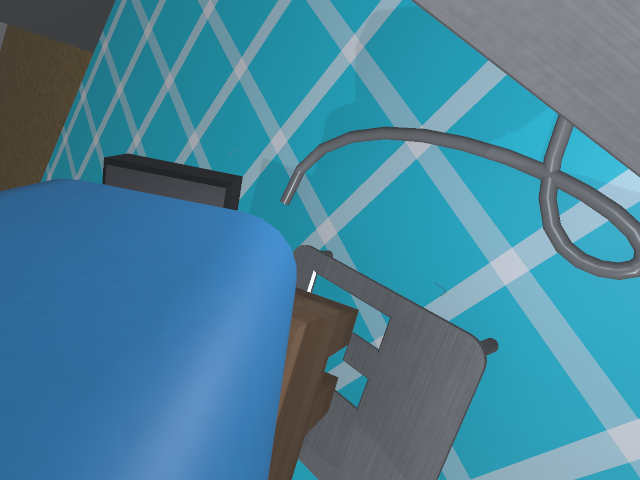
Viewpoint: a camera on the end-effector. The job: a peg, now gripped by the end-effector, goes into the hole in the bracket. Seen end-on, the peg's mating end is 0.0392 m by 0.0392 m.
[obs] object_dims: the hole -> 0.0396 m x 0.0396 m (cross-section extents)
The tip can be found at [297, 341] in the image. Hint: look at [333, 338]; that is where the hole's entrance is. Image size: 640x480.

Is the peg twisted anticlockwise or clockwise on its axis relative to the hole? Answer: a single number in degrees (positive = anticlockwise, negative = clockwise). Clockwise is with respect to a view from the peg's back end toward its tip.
6
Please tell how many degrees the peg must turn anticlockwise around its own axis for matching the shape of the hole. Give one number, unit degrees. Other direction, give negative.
-6
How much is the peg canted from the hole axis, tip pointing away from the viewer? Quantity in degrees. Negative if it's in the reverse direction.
23
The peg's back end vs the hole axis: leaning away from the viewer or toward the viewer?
Toward
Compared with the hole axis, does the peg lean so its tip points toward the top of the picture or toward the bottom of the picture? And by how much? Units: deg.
Up, 5 degrees
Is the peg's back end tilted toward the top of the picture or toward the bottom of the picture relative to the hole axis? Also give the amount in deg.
Down, 5 degrees
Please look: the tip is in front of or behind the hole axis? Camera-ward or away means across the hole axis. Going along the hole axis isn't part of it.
Behind
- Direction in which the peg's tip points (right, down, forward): [0.32, 0.06, 0.95]
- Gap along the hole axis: 16 mm
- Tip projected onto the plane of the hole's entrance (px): [324, 335]
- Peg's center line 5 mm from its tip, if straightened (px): [287, 343]
